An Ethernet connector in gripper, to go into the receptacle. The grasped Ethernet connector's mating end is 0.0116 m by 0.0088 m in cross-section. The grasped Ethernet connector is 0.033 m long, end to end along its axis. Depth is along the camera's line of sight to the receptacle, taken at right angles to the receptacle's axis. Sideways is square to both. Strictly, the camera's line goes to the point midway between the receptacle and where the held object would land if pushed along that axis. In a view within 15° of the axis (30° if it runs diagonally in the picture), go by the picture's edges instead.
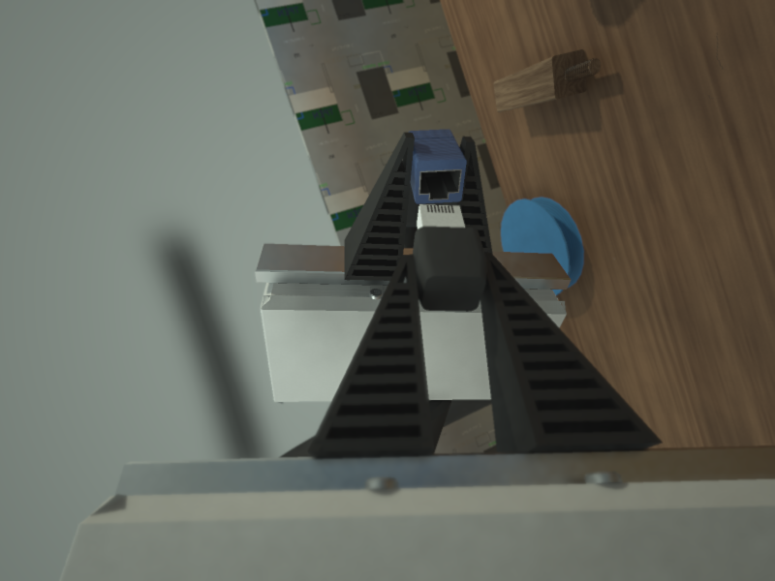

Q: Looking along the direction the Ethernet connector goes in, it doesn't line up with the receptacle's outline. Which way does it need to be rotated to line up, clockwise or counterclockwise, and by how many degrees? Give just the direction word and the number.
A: counterclockwise 4

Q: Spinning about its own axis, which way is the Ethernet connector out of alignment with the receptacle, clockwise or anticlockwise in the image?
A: It's out clockwise.

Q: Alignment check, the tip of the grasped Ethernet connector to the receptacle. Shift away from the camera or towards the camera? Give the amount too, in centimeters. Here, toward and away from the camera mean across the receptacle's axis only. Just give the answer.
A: towards, 0.1 cm

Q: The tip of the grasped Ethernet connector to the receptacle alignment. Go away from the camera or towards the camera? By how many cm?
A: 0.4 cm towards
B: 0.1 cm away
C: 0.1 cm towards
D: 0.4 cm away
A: C

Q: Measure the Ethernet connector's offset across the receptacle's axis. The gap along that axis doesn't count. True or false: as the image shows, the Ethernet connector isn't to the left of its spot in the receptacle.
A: False

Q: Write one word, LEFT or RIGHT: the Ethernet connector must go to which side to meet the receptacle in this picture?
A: RIGHT

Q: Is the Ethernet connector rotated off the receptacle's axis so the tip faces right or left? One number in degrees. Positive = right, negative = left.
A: 4

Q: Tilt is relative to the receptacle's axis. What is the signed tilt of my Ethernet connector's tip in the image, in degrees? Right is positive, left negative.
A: 4°
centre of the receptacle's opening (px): [439, 182]
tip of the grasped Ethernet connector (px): [437, 214]
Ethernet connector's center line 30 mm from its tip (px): [451, 286]
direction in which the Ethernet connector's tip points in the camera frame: [-0.02, -0.71, 0.70]
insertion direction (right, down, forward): [-0.08, -0.68, 0.73]

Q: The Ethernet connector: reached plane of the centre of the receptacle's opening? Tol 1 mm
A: no
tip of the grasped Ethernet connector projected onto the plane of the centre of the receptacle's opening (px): [430, 190]
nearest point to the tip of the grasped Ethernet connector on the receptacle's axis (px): [448, 205]
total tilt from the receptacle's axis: 4°
